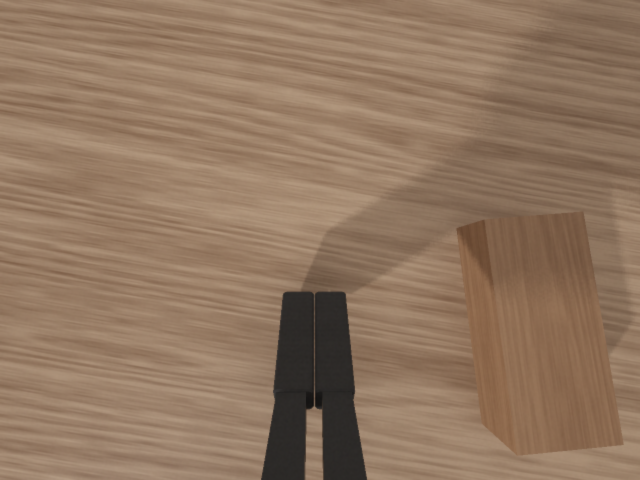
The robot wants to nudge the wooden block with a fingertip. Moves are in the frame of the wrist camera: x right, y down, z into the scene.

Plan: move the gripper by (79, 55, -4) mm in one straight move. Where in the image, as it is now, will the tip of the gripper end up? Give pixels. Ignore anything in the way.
(544, 465)

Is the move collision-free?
No
